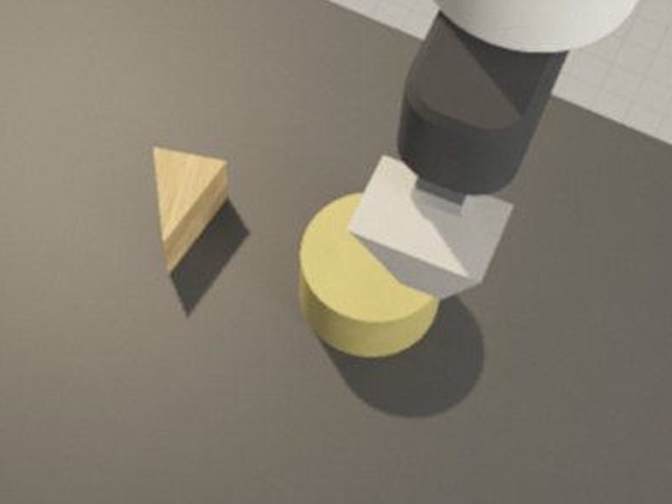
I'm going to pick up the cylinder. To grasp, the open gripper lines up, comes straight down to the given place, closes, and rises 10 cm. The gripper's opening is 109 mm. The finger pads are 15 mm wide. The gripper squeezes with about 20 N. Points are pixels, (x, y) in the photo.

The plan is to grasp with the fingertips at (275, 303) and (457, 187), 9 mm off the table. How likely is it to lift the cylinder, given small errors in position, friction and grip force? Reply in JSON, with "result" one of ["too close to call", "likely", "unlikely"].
{"result": "likely"}
